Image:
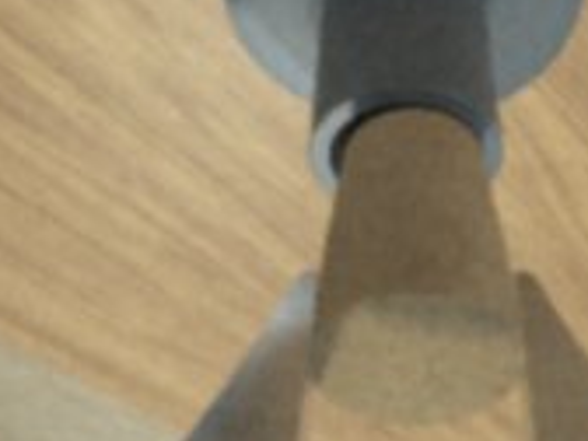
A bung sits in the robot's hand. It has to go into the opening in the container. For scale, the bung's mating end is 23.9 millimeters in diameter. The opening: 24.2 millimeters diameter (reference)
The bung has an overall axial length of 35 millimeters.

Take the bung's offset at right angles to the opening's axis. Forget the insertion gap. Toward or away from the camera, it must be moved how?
Away from the camera
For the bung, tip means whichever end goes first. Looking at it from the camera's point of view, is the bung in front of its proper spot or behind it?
front
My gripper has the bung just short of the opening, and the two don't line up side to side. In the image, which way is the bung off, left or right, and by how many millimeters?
Right, 1.1 mm
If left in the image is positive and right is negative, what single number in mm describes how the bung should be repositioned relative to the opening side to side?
+1.1 mm
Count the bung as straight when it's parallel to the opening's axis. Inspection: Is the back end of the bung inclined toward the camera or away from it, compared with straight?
The back end is inclined 7° toward the camera.
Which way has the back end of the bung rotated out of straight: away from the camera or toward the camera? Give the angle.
Toward the camera, 7°
